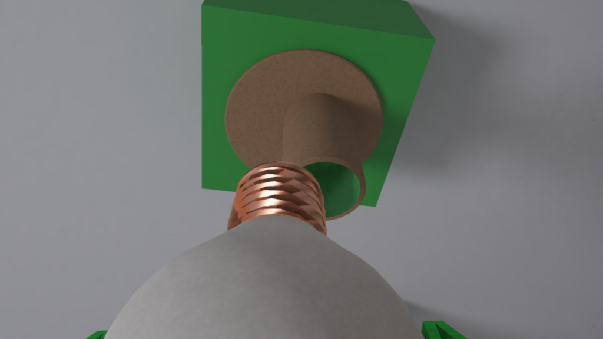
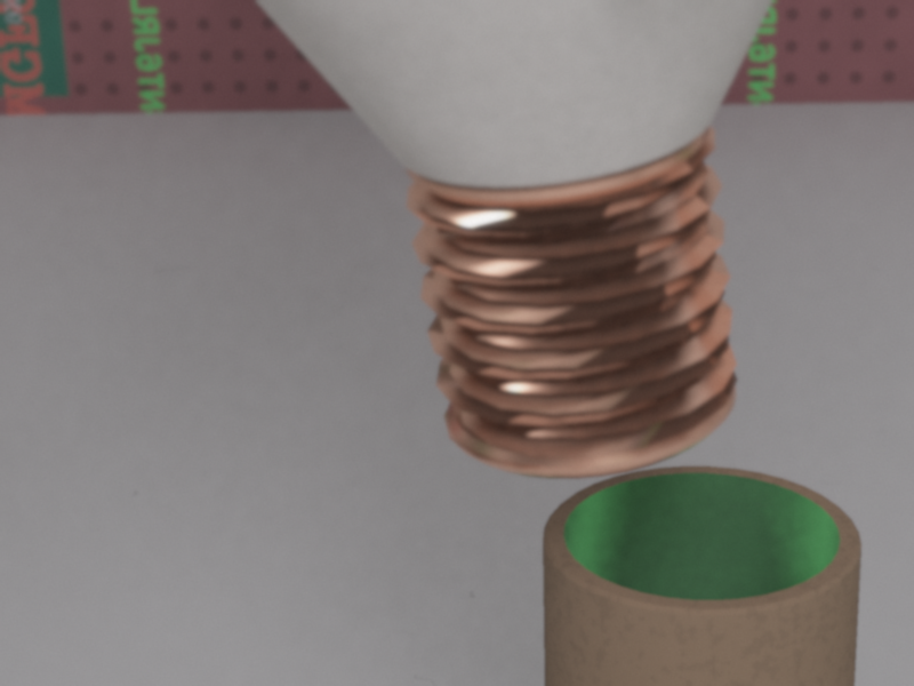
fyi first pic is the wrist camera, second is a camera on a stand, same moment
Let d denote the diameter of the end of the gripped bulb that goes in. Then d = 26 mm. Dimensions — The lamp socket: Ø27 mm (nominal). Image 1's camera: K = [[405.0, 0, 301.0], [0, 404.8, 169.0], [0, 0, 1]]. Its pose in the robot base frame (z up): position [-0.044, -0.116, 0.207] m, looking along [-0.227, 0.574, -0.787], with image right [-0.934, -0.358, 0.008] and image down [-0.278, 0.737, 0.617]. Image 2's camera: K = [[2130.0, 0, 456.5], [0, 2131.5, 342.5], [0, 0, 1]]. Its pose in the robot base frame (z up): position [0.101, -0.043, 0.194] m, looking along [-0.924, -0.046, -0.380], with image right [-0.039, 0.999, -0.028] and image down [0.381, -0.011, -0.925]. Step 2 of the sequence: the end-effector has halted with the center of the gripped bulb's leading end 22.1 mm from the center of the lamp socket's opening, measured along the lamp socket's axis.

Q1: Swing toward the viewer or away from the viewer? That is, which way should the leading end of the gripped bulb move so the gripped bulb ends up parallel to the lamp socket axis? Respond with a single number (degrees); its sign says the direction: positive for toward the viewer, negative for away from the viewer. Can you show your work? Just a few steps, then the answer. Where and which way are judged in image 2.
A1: If it were straight, the gripped bulb would be seen about 66° from end-on
It's seen about 63° from end-on
Its back end leans 66 - 63 = 3° toward the viewer, so its leading end points away from the viewer
Answer: +3
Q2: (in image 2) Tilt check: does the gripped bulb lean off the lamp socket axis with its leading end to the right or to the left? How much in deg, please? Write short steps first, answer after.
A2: Leading end at (592, 411)
30 mm back along its center line: (547, 80)
If it were straight, that would be at (590, 72)
The difference has a component of 42.2 px to the left
At about 12.43 px/mm, that's 42.2 / 12.43 = 3.4 mm
Its back end leans asin(3.4 / 30) = 7° that way, so its leading end points to the right
Answer: right, 7°
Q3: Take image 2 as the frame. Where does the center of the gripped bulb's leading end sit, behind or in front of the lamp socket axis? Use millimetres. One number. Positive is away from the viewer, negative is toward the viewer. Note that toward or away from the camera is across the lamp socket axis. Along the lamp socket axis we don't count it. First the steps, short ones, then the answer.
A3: Image 2: leading end at (592, 411), lamp socket at (700, 532)
Image 1: leading end at (279, 196), lamp socket at (323, 191)
Let g be the gap along the axis, d the offset away from image 2's camera, and s the offset to the right in image 2
s ≈ -10.0 mm
In image 2 it looks 10.1 mm out along the axis: 0.89 g + 0.46 d + 0.01 s = 10.1
In image 1 it looks -12.9 mm across the axis (right is positive): 0.88 d - 0.48 s = -12.9
Solving: g = 21.9 mm, d = -20.1 mm
Answer: -20.1
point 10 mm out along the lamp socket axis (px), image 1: (324, 210)
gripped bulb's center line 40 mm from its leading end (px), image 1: (272, 306)
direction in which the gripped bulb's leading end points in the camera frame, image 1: [-0.01, -0.52, 0.86]
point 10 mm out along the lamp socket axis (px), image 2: (702, 440)
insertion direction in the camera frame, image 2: [0.03, 0.92, 0.38]
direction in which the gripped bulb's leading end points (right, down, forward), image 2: [0.14, 0.90, 0.41]
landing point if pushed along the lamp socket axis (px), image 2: (592, 635)
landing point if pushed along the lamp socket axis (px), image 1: (281, 152)
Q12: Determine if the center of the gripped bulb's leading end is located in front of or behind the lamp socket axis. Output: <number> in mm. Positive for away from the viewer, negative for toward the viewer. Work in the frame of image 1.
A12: -17.6
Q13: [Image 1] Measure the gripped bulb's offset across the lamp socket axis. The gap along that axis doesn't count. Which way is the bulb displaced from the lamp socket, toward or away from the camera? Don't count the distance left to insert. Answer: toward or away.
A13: toward
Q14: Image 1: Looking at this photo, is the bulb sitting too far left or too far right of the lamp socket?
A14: It's sitting too far left.
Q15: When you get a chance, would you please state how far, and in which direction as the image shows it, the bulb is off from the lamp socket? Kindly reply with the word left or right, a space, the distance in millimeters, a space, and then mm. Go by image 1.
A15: left 14.2 mm
